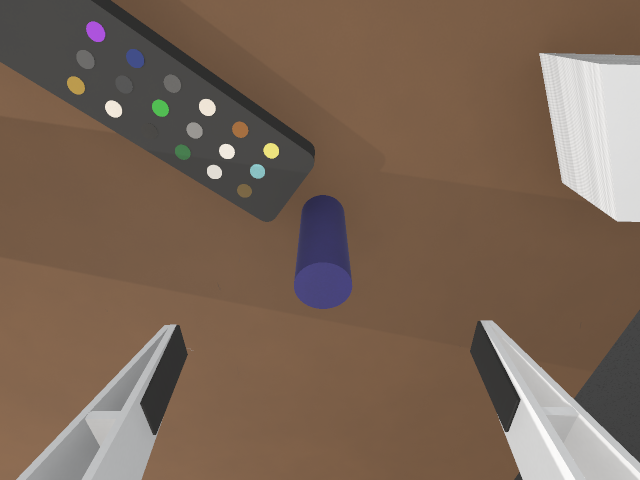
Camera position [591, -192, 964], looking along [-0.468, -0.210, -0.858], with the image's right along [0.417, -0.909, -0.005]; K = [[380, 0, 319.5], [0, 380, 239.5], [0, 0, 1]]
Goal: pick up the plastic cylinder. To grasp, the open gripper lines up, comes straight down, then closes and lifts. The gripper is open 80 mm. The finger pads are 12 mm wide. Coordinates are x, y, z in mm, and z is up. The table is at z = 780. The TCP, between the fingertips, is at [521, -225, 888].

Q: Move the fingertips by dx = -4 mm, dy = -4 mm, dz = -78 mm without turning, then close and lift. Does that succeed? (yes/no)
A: yes

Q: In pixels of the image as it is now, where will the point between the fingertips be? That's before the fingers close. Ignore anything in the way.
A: [328, 221]

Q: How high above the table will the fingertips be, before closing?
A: 29 mm
